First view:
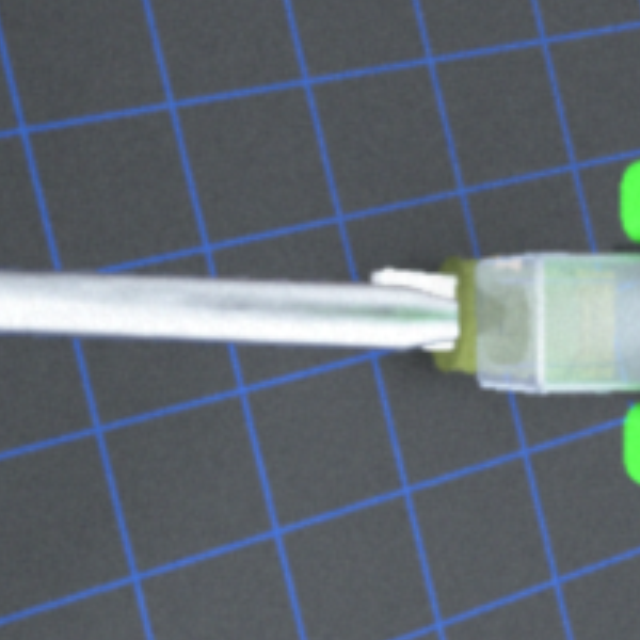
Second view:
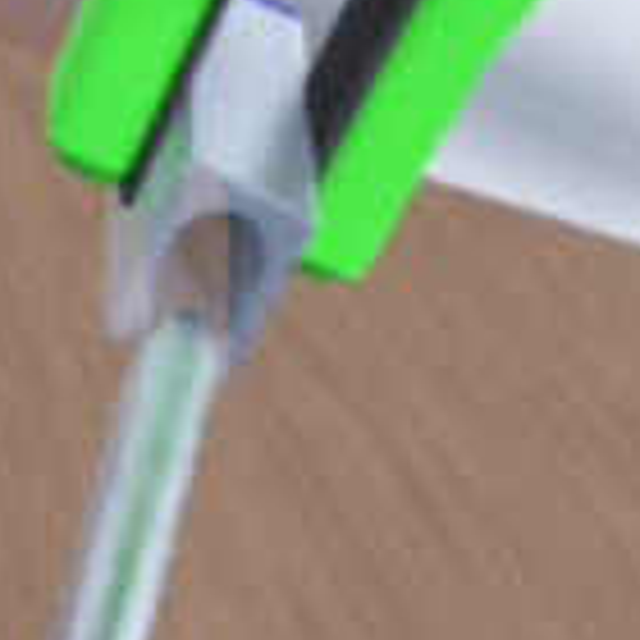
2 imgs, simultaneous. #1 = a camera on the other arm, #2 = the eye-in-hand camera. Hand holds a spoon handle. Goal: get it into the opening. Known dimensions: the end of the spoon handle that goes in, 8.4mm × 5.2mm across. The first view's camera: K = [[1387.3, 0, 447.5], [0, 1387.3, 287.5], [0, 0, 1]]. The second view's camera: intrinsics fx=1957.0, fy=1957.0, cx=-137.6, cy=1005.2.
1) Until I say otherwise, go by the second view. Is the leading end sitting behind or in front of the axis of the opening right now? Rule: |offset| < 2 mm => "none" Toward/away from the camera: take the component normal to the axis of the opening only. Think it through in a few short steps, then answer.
The second view: leading end at (179, 338), opening at (205, 279)
The first view: leading end at (456, 320), opening at (504, 323)
Let g be the gap along the axis, d the offset away from the second view's camera, and s the offset to the right in the second view
s ≈ -1.7 mm
In the second view it looks 3.7 mm out along the axis: 0.43 g + 0.9 d + 0.01 s = 3.7
In the first view it looks 3.8 mm out along the axis: 0.93 g + 0.33 d - 0.17 s = 3.8
Solving: g = 2.8 mm, d = 2.8 mm
Answer: behind
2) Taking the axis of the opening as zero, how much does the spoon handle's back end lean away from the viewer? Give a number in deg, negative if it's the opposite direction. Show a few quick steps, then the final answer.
If it were straight, the spoon handle would be seen about 27° from end-on
It's seen about 42° from end-on
Its back end leans 42 - 27 = 15° away from the viewer, so its leading end points toward the viewer
Answer: 15
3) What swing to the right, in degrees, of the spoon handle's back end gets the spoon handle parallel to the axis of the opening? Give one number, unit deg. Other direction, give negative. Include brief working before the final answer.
Leading end at (179, 338)
20 mm back along its center line: (121, 552)
If it were straight, that would be at (177, 492)
The difference has a component of 56.7 px to the left
At about 16.09 px/mm, that's 56.7 / 16.09 = 3.5 mm
Its back end leans asin(3.5 / 20) = 10° that way, so its leading end points to the right
Answer: 10
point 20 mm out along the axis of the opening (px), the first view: (248, 325)
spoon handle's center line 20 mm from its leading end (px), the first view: (200, 309)
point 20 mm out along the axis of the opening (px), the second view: (205, 426)
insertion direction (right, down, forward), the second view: [0.12, -0.71, 0.69]
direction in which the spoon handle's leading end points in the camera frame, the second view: [0.26, -0.85, 0.46]
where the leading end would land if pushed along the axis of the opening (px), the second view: (180, 319)
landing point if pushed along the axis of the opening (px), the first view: (489, 320)
